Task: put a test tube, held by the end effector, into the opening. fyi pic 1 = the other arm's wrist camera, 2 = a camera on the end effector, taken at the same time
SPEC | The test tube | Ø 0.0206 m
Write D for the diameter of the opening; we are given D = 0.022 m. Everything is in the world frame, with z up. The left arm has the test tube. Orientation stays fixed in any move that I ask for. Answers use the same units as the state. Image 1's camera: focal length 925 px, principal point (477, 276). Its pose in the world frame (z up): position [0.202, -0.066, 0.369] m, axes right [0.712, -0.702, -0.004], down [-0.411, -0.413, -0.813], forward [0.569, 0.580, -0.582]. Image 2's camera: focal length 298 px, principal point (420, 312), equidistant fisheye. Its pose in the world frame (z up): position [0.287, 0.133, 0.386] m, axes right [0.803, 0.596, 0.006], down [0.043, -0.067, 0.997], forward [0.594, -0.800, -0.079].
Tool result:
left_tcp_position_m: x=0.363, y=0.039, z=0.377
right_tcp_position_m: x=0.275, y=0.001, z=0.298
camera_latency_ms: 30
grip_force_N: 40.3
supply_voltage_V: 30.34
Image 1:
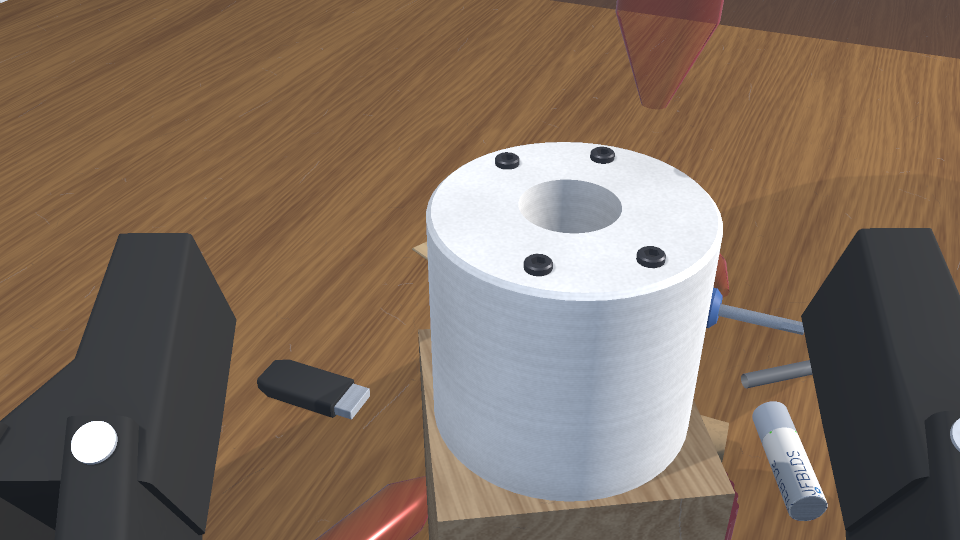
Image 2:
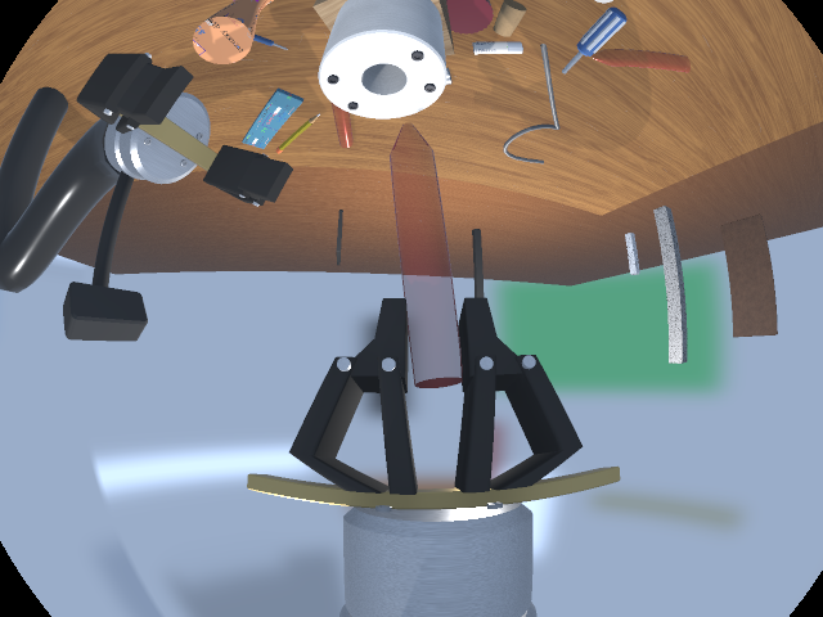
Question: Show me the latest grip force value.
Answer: 40.3 N

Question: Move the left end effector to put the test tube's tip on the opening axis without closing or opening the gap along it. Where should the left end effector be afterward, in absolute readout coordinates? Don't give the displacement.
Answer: x=0.345, y=0.045, z=0.377

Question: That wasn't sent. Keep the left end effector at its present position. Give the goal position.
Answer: x=0.363, y=0.039, z=0.377
